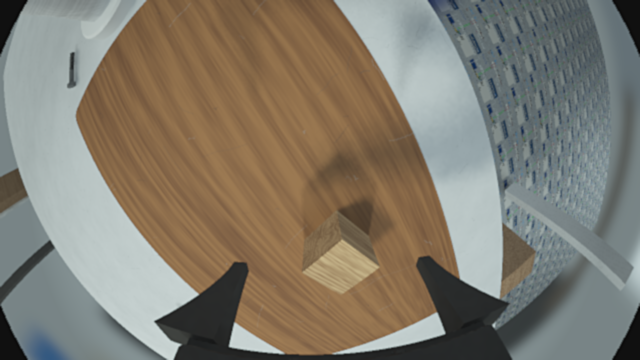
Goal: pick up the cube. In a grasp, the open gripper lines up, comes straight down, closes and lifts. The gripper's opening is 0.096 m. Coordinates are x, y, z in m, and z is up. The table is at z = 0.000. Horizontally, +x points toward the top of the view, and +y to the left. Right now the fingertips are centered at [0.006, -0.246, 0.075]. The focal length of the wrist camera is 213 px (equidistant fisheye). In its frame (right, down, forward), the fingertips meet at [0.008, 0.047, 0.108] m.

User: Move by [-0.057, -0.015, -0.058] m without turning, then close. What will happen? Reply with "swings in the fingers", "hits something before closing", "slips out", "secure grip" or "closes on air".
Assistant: slips out

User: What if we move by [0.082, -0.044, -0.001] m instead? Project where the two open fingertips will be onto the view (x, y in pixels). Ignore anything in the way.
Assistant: [331, 104] and [505, 123]

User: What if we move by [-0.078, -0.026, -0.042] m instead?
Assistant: [303, 296] and [404, 289]
